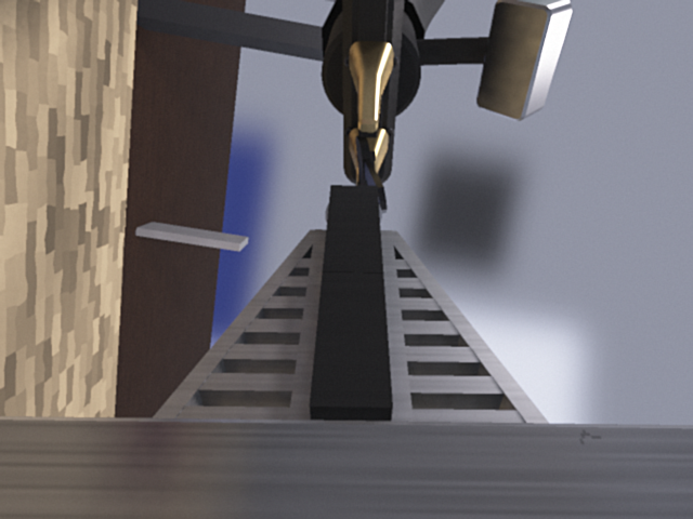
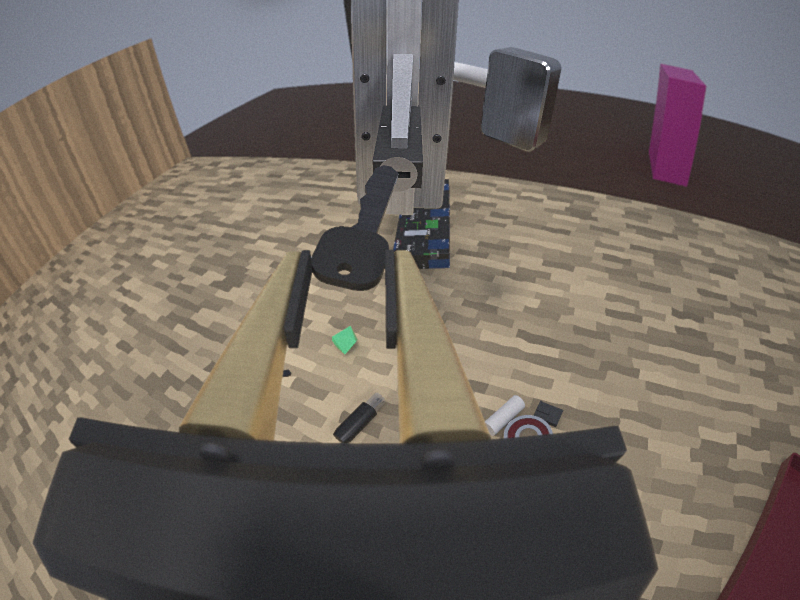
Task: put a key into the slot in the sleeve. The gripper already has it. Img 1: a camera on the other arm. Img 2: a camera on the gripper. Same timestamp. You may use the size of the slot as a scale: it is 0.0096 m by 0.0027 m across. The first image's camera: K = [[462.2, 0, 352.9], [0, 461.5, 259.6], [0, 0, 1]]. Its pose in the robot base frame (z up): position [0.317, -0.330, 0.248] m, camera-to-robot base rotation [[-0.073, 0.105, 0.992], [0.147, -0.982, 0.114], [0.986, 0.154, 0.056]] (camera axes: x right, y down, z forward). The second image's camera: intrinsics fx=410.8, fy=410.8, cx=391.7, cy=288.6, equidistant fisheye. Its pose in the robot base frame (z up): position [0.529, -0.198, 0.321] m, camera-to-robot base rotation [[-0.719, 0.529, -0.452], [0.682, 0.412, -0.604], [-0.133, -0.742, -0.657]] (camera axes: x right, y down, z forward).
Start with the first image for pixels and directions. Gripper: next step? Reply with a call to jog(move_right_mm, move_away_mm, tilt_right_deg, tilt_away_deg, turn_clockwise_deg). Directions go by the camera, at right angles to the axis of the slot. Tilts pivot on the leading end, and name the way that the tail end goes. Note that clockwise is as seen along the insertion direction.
jog(-8.2, -3.9, 7, -10, -6)
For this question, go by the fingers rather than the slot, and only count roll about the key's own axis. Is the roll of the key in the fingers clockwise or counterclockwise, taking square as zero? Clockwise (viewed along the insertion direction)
Clockwise
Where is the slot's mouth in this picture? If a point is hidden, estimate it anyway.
(353,216)
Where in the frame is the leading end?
(383,205)
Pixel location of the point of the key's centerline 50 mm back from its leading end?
(362,159)
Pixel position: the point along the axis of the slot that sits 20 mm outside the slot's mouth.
(354,180)
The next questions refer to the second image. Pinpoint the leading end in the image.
(387,168)
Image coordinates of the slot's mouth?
(397,174)
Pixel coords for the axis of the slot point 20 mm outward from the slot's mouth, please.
(395,202)
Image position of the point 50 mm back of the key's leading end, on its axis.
(343,275)
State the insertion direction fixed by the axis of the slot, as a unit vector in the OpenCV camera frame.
[0.04, -0.70, 0.72]
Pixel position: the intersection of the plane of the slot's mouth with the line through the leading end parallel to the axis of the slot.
(388,154)
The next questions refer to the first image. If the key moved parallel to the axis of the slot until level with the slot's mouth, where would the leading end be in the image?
(385,227)
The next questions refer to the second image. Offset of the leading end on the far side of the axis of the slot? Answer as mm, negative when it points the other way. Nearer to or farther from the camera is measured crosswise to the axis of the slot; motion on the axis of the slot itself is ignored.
-8.2
